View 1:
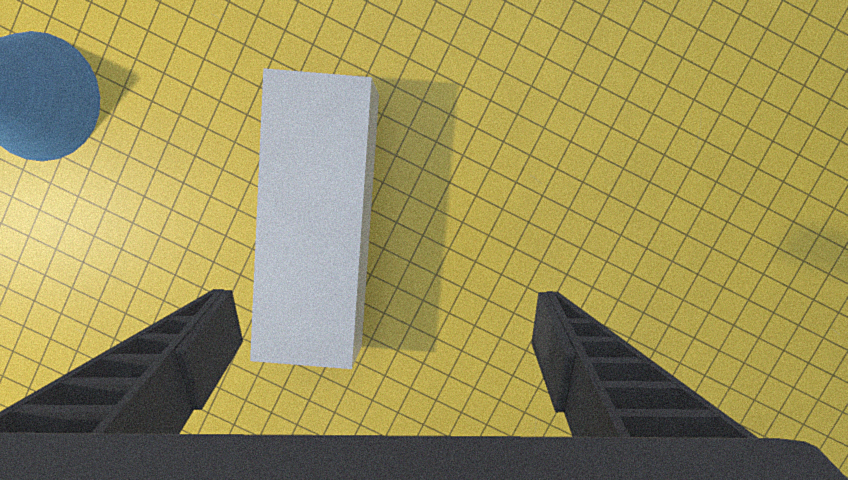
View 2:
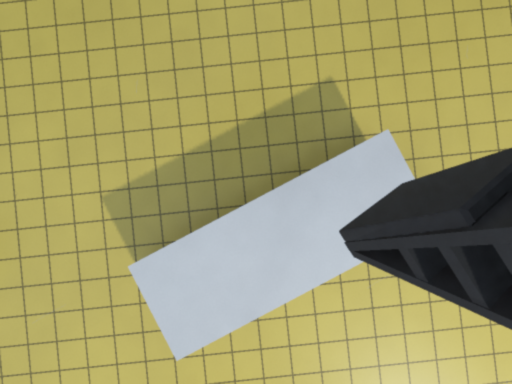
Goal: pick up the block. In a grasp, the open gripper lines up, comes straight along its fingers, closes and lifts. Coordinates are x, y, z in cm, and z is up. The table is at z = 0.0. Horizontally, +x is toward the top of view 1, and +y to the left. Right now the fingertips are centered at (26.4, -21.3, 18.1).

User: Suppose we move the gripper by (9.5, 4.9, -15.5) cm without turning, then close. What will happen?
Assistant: It swings in the fingers, since they grip too far from its center of mass.

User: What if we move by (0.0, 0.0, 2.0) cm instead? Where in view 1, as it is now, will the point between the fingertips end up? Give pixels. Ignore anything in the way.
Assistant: (378, 341)

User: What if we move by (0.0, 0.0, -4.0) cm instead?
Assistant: (396, 286)

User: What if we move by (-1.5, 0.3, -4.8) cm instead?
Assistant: (389, 320)

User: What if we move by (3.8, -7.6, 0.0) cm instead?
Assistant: (682, 169)
